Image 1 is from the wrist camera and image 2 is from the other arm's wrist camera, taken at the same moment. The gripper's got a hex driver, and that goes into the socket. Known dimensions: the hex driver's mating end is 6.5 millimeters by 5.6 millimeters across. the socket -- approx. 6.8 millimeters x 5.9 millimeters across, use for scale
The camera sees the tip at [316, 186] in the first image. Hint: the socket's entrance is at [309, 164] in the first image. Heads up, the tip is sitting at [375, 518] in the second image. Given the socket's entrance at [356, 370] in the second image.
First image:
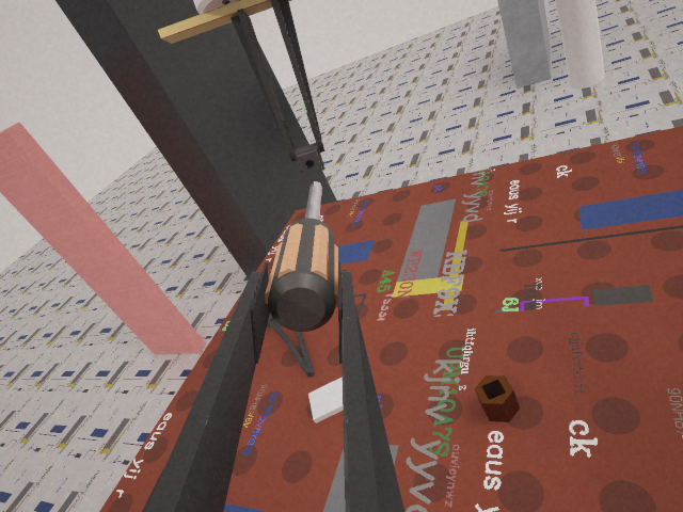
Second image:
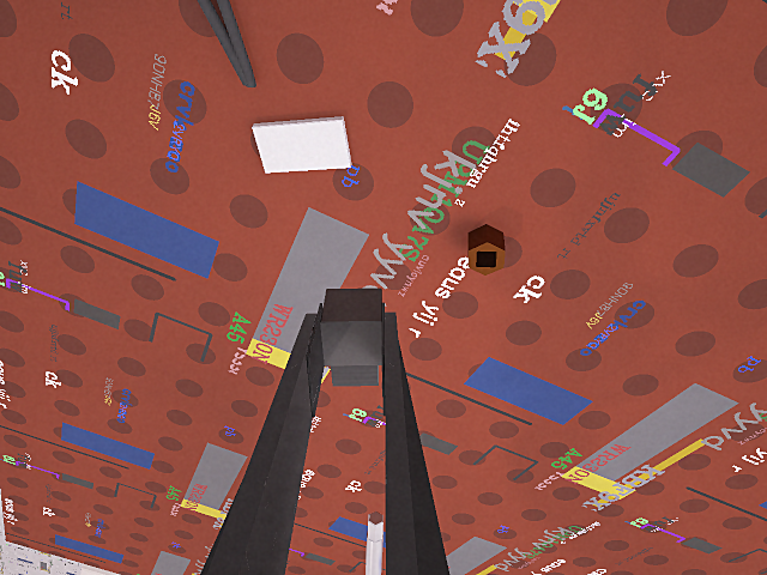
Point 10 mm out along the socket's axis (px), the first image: [310, 167]
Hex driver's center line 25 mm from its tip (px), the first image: [314, 200]
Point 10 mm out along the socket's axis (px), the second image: [357, 394]
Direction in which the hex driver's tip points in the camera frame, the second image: [0.03, -0.85, -0.53]
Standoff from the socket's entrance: 70 mm
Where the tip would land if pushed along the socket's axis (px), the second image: [369, 374]
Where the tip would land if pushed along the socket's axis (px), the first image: [314, 159]
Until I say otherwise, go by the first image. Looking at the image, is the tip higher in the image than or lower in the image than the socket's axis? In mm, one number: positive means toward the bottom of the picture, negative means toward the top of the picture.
-3
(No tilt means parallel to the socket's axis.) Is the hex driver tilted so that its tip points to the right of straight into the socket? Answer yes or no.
yes
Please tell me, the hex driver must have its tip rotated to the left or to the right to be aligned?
To the left.
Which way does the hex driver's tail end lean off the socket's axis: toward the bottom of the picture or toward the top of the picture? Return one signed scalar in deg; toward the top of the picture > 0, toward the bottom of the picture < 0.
-1
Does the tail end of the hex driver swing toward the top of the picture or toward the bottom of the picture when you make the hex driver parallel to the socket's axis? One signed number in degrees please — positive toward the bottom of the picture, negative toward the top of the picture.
-1
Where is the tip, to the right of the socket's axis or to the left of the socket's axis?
Right
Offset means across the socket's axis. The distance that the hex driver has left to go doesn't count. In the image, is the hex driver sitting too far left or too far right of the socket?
Right
